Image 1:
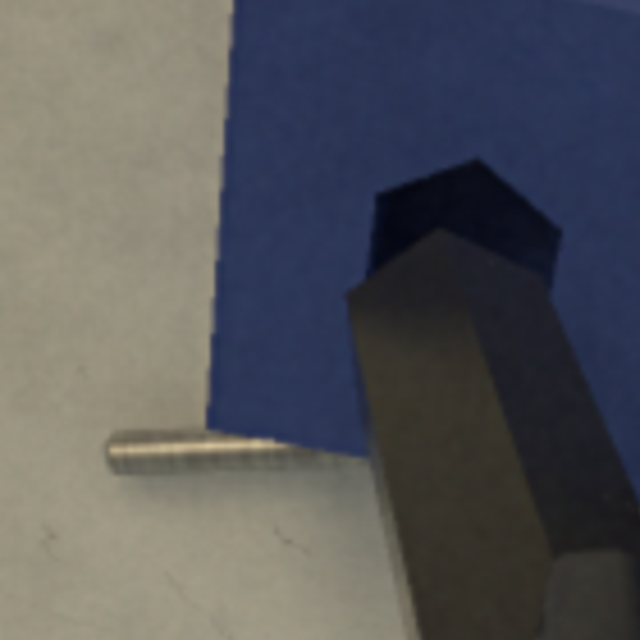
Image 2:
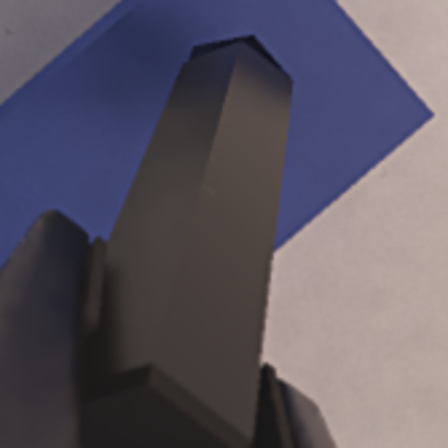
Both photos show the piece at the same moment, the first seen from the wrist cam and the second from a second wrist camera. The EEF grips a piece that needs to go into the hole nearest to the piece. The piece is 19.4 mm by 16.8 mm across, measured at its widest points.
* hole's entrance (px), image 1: (461, 265)
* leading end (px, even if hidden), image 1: (445, 332)
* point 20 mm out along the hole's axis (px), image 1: (448, 350)
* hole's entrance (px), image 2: (233, 91)
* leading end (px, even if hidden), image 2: (234, 99)
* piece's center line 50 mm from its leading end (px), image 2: (195, 252)
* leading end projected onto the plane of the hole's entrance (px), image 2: (229, 82)
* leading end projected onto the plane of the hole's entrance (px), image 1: (454, 280)
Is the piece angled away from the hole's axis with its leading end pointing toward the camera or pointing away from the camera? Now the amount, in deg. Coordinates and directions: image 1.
0 deg
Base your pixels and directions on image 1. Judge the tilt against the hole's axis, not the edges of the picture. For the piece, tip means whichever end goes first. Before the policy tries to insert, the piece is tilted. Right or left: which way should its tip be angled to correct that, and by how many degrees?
Right, 11 degrees
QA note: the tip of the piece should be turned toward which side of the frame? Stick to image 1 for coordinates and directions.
Right
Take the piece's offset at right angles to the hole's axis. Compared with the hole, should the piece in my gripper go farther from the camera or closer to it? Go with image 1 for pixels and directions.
It should go closer to the camera.
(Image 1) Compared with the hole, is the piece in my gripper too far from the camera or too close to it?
It's too far from the camera.
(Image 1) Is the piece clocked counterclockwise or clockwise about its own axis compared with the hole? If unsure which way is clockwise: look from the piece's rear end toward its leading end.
counterclockwise
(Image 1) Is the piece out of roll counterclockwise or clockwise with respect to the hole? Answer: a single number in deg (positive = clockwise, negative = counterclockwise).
-12
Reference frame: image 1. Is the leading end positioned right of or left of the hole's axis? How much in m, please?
left, 0.0005 m
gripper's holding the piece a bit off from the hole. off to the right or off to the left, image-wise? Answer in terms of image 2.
to the left
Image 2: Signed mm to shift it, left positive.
-0.7 mm
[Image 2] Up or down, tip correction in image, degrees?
Down 7°
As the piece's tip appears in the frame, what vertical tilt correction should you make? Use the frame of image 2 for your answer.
Tip tilted down
